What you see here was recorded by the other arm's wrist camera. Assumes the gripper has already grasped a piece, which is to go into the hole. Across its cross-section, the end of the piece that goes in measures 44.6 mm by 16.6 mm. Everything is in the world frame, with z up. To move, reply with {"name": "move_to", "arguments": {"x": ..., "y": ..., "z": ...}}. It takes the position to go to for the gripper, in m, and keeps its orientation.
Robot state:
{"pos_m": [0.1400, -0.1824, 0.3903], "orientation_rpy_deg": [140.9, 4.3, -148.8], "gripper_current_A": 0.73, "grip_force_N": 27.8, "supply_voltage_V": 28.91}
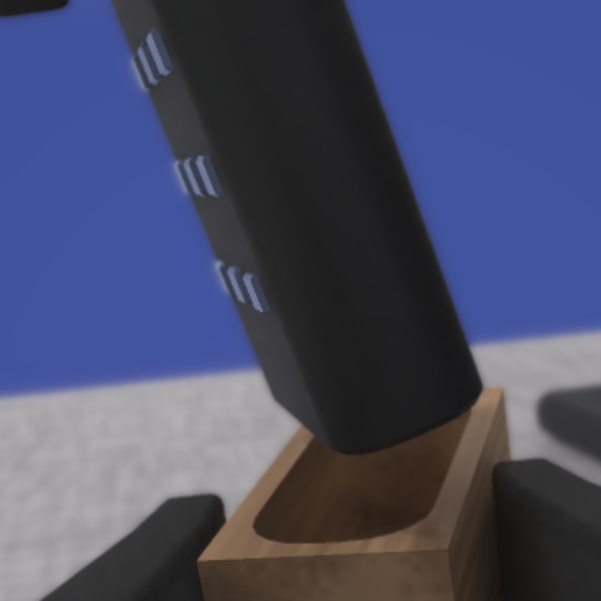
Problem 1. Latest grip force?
27.8 N
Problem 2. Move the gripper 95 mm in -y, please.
{"name": "move_to", "arguments": {"x": 0.1400, "y": -0.2774, "z": 0.3903}}
